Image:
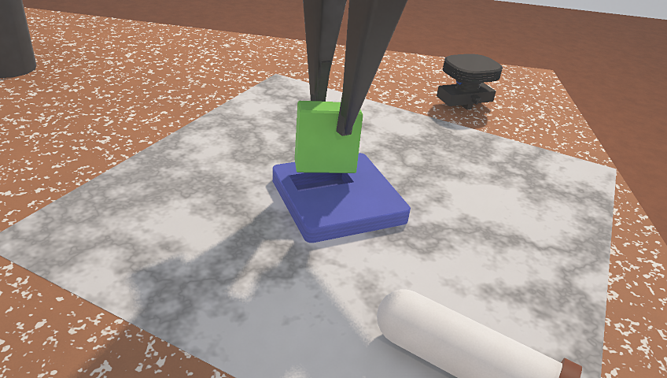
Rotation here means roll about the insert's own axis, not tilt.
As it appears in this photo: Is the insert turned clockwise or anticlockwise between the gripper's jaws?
Clockwise

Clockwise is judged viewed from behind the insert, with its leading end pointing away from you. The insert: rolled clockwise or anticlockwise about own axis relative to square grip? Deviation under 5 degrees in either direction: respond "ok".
Clockwise

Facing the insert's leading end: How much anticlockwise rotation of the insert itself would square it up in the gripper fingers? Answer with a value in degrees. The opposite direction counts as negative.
-28

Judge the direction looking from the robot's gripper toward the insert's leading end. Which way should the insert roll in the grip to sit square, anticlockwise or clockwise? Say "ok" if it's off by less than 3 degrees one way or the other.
Anticlockwise
